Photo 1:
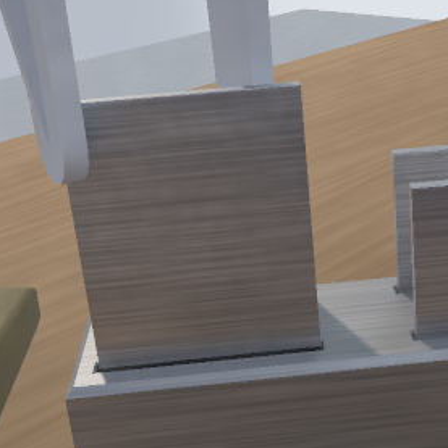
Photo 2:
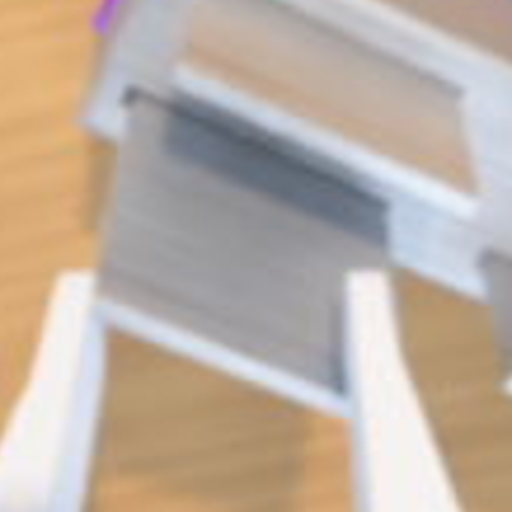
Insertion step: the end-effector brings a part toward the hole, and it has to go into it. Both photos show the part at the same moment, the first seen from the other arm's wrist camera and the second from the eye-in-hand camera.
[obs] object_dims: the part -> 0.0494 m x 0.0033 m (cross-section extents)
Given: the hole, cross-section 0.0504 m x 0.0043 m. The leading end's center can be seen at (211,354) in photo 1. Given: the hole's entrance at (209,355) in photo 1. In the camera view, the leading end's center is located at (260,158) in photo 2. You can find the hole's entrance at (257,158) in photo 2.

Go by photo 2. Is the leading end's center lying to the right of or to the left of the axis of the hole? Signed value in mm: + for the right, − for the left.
0.5

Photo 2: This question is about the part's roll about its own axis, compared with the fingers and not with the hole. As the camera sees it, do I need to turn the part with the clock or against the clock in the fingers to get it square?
against

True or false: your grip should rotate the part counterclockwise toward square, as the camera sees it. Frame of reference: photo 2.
True

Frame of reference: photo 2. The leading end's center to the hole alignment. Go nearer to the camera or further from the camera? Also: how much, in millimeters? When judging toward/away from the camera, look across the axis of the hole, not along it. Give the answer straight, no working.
further, 0.1 mm

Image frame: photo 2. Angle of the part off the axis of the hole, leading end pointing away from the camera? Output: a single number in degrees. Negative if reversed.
0
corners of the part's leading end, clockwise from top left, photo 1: (101,362), (319,340), (321,346), (99,369)
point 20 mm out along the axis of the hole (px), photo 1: (199,275)
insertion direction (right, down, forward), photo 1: [0.06, 0.92, 0.40]
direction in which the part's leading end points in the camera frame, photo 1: [0.06, 0.92, 0.40]
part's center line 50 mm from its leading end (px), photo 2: (252,328)
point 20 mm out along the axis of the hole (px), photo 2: (254,218)
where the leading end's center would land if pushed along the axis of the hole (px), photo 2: (260,158)
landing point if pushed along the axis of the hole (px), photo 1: (211,355)
